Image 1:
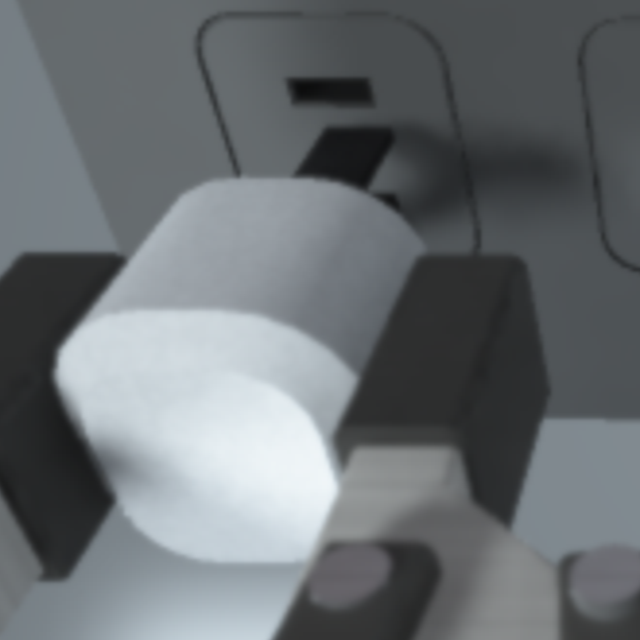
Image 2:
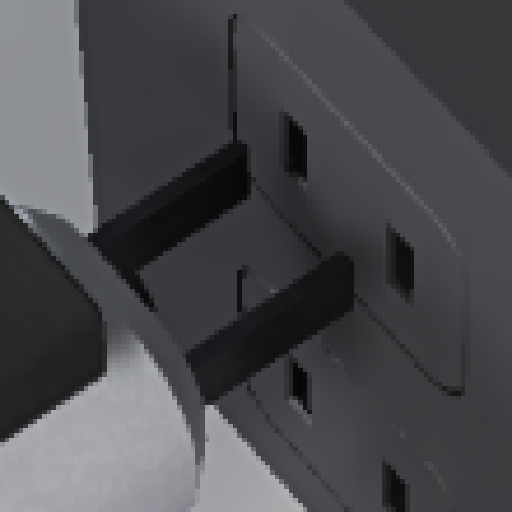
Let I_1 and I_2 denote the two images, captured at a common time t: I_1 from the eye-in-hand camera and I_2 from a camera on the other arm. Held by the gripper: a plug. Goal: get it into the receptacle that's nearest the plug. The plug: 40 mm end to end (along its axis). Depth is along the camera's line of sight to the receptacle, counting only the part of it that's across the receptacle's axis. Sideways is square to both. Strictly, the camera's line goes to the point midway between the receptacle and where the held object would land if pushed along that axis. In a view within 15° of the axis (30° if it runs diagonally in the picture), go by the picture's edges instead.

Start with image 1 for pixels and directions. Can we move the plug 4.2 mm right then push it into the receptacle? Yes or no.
No. That move goes the wrong way. Shift the plug 4.2 mm left. Then guide it straight in.

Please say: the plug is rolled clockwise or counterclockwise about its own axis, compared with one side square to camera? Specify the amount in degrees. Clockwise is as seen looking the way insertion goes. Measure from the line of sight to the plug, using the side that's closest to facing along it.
35 degrees counterclockwise

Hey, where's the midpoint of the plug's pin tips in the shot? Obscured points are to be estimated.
[376, 188]

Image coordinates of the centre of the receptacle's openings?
[346, 150]

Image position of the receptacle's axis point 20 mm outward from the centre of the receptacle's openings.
[273, 267]

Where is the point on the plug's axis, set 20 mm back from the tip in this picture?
[308, 310]

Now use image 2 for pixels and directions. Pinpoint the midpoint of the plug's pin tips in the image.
[298, 221]

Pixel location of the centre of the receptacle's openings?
[347, 207]

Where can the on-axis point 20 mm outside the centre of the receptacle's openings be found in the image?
[131, 349]

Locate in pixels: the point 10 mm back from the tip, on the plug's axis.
[191, 291]

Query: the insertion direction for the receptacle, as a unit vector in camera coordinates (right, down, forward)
[0.79, -0.54, 0.30]

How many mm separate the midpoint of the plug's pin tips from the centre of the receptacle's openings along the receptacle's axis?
2.4 mm

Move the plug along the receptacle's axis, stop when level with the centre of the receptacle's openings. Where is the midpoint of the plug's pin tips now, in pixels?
[323, 204]

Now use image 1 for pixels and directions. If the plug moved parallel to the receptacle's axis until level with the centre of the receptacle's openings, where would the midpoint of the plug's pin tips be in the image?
[383, 175]
